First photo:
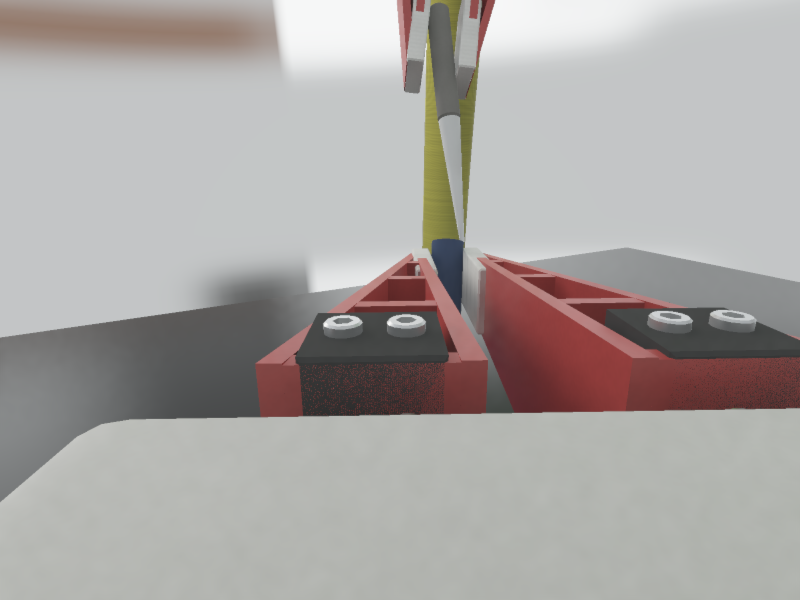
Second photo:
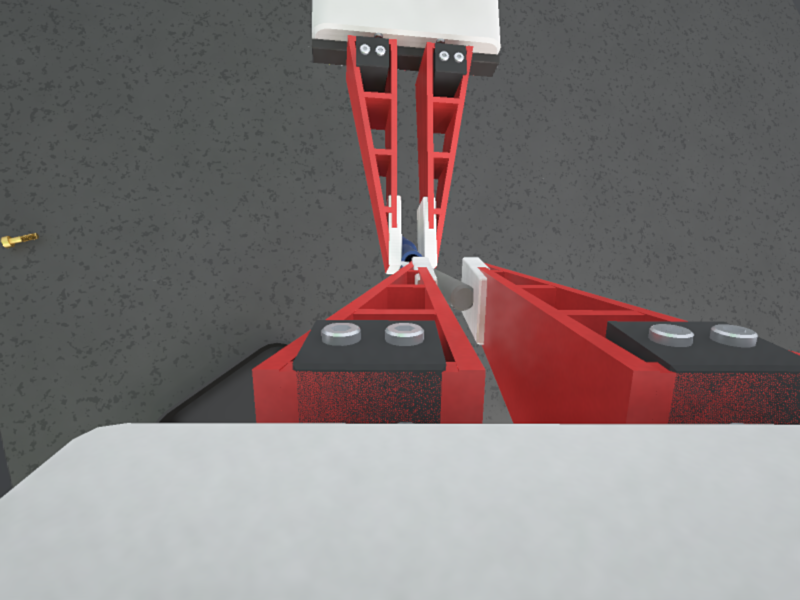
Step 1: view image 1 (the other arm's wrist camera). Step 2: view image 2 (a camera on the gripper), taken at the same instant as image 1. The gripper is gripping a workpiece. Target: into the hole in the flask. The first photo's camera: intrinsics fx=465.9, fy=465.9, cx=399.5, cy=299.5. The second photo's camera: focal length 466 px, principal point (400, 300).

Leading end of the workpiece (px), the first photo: (462, 242)
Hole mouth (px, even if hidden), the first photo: (447, 242)
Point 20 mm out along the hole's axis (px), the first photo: (449, 187)
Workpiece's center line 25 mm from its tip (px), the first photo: (455, 174)
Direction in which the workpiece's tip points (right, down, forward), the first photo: [0.09, 0.99, -0.09]
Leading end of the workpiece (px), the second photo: (402, 262)
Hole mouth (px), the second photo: (412, 262)
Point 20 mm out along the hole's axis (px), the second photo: (416, 267)
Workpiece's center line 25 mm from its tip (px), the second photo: (414, 269)
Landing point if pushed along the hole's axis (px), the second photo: (402, 262)
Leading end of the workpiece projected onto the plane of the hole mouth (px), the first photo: (462, 243)
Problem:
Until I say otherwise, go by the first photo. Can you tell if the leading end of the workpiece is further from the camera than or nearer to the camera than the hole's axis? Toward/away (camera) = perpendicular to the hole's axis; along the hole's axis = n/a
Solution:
Further
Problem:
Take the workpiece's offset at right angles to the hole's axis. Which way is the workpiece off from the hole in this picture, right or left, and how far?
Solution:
Right, 5.2 mm
